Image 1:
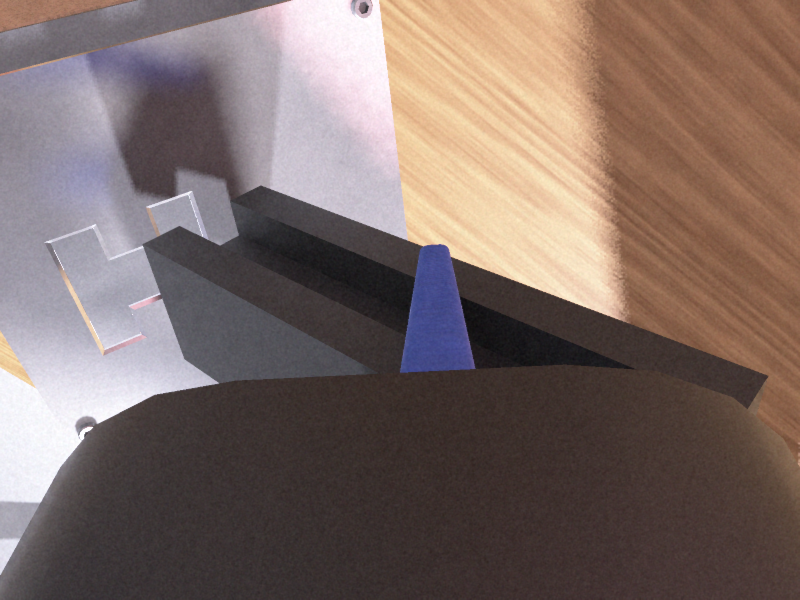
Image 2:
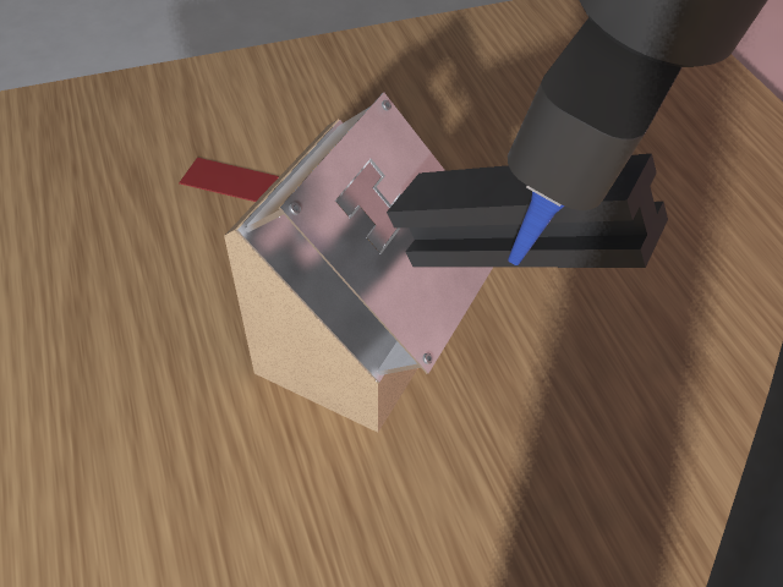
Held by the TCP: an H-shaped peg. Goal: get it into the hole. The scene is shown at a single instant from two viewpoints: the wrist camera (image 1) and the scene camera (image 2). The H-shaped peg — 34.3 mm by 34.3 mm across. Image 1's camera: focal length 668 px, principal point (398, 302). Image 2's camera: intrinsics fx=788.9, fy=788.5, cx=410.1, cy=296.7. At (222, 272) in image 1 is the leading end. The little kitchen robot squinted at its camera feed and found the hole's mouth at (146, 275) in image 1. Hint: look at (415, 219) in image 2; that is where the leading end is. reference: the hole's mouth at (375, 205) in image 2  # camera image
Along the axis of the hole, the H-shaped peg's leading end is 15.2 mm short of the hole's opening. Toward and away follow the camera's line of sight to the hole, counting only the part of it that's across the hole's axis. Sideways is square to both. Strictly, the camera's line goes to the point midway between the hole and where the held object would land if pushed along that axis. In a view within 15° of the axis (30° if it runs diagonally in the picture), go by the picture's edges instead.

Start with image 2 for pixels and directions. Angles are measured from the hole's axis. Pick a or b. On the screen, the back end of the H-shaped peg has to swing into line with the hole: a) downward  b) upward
b
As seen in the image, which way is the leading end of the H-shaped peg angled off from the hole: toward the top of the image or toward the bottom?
top
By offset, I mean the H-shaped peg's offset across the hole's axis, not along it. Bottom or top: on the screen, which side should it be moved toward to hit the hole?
top
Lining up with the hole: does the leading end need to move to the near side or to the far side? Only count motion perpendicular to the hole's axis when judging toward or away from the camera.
Near side
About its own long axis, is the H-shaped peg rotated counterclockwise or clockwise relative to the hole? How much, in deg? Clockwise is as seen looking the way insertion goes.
2° clockwise
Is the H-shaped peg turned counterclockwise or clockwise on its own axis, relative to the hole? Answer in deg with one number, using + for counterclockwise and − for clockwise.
-2
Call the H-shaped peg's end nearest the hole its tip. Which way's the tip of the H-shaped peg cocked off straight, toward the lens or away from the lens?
Toward
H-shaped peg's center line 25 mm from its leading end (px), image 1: (286, 305)
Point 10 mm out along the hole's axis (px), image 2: (387, 200)
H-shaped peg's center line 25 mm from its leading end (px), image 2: (456, 218)
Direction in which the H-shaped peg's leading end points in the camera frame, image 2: [-0.80, -0.03, 0.60]
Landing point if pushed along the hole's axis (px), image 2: (397, 227)
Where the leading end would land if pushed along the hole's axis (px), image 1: (204, 247)
